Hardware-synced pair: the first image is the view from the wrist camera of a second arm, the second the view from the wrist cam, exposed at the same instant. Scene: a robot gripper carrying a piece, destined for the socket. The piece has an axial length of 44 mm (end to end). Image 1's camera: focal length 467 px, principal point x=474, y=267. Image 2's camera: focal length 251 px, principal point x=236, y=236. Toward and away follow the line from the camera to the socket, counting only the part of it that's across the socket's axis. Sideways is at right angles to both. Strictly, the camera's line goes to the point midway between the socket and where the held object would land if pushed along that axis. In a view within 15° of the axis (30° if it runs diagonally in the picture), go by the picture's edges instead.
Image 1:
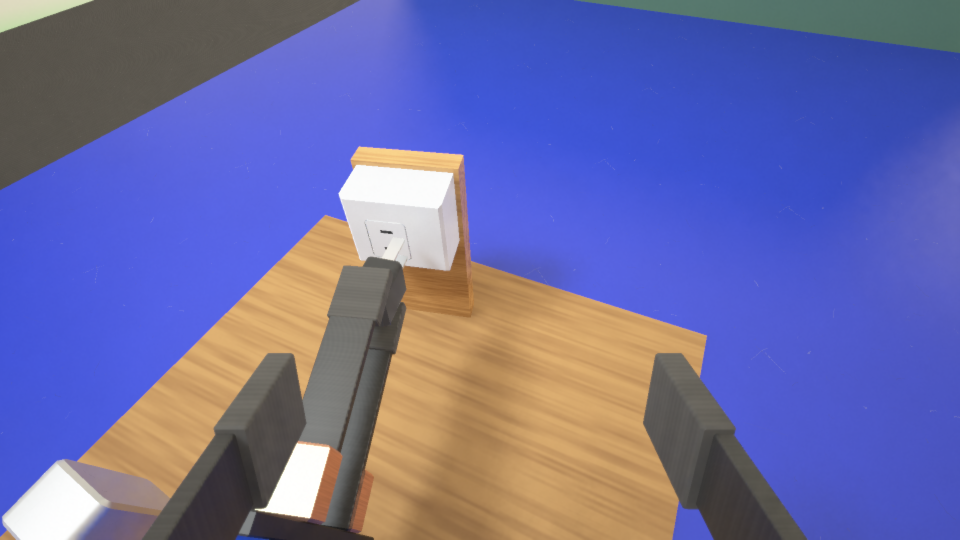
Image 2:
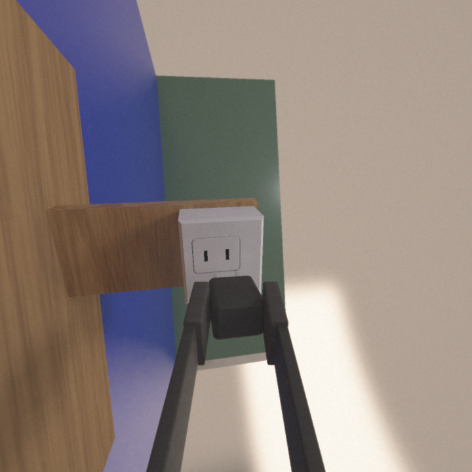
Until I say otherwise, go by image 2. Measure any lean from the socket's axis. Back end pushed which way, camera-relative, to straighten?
Away from the camera.
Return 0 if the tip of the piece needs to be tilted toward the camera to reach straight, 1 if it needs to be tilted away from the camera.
0
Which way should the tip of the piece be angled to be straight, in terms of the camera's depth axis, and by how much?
Toward the camera, 3°
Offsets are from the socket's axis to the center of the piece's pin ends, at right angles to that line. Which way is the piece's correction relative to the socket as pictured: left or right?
Left
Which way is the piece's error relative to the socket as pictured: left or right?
Right
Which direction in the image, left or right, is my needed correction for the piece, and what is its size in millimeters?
Left, 1.9 mm
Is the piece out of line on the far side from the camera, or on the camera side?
On the far side from the camera, 10.6 mm.
